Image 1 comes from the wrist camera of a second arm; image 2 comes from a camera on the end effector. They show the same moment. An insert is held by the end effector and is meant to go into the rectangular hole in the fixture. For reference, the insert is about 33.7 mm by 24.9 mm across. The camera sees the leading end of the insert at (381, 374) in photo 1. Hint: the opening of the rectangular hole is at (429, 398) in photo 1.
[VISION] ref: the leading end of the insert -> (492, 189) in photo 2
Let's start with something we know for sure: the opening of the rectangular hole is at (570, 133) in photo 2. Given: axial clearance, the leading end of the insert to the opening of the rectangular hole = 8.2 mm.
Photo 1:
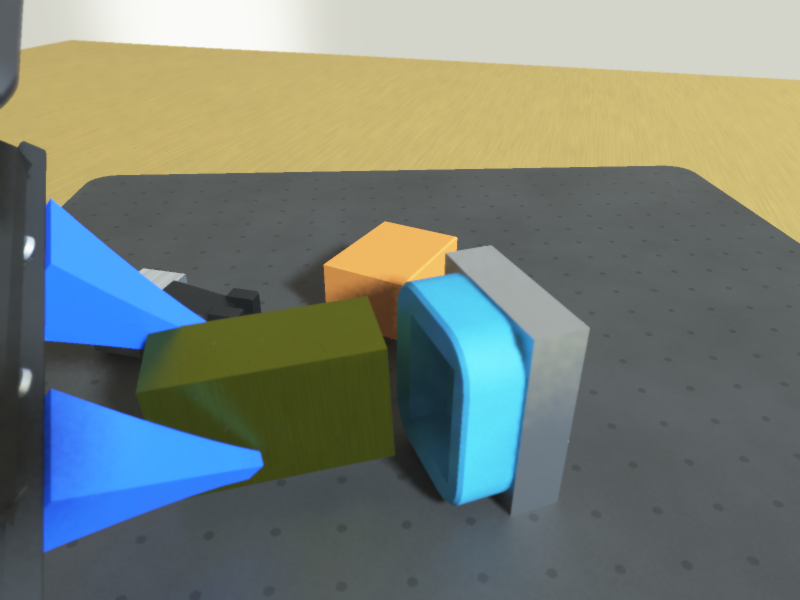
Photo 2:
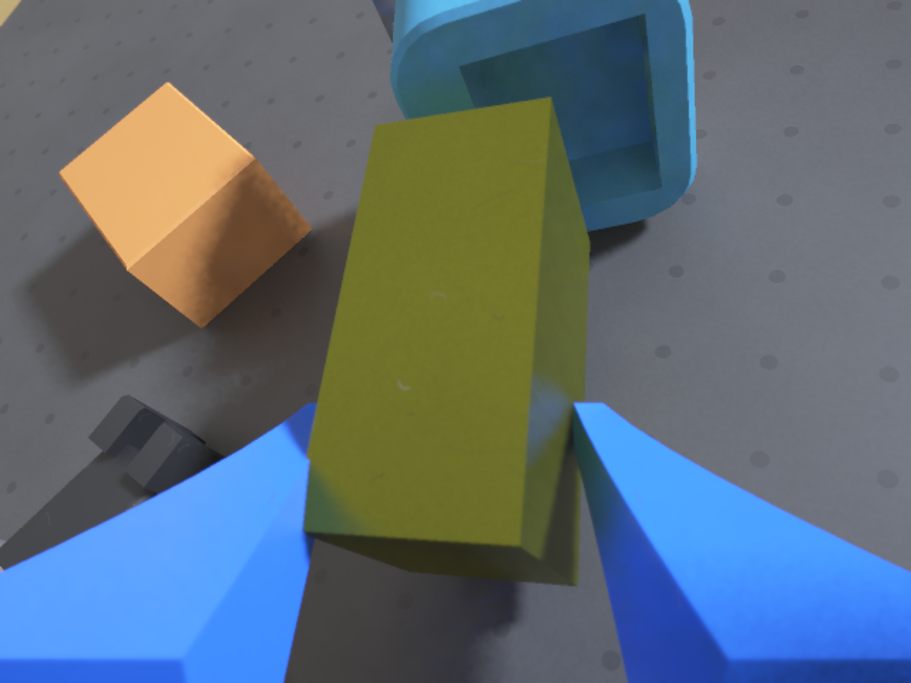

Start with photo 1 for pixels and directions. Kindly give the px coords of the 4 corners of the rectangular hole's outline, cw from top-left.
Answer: (411, 313), (454, 370), (447, 483), (409, 419)

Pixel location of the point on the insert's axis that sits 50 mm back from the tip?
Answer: (183, 410)

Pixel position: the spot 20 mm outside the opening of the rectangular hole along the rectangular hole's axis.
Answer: (352, 416)

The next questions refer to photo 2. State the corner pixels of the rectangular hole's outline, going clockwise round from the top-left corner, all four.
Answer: (458, 66), (645, 13), (661, 188), (517, 219)

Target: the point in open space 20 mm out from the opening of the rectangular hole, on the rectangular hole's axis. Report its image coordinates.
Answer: (582, 234)

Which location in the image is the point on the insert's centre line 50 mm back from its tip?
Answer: (457, 516)

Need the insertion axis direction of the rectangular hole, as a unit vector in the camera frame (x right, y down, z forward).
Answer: [0.00, -0.87, 0.50]

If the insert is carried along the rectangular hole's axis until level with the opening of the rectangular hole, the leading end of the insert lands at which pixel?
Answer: (491, 151)

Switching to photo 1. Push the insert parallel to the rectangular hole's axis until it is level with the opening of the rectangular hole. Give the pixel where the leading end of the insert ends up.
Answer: (410, 368)

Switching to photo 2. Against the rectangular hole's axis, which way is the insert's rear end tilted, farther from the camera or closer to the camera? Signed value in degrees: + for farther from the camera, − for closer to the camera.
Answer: +5

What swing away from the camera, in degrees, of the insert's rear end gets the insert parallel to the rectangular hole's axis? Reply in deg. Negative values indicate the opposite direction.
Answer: -5

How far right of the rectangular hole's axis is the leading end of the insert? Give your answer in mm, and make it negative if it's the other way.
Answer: -12.6

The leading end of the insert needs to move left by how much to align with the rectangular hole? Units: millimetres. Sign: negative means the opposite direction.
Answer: -12.6

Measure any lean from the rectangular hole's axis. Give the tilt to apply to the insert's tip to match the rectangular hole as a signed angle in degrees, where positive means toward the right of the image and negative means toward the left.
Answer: -7°

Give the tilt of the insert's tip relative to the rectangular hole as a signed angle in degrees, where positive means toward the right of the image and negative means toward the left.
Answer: +7°

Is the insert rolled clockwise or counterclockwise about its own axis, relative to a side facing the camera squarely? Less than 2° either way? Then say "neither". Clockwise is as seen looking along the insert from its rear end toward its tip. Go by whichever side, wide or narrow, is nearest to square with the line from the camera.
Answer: Counterclockwise

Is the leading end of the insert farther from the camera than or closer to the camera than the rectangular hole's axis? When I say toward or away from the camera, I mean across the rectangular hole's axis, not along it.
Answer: Farther

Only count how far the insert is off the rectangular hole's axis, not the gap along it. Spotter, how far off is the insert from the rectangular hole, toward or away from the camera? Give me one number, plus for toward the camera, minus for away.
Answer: -1.7 mm

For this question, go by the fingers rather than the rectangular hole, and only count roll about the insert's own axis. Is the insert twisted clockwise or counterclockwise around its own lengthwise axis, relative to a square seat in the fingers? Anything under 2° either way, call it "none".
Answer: Counterclockwise

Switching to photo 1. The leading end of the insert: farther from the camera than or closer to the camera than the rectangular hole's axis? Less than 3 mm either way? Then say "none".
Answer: Farther

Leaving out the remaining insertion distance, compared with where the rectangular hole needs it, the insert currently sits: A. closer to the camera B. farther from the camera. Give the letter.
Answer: B
